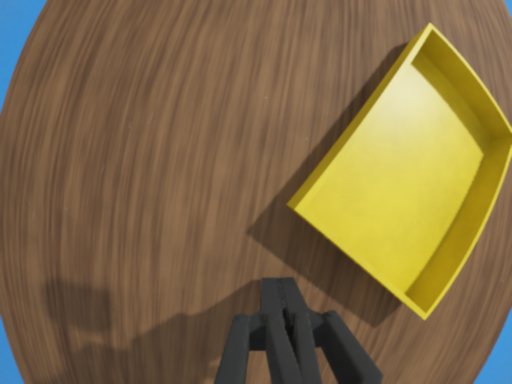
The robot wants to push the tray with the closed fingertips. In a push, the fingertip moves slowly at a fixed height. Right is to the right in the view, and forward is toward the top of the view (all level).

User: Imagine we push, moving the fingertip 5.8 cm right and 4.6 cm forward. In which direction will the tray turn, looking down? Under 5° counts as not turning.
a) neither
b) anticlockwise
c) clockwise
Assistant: a

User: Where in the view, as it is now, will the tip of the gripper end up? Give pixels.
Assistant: (363, 218)

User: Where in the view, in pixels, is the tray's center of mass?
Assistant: (429, 163)
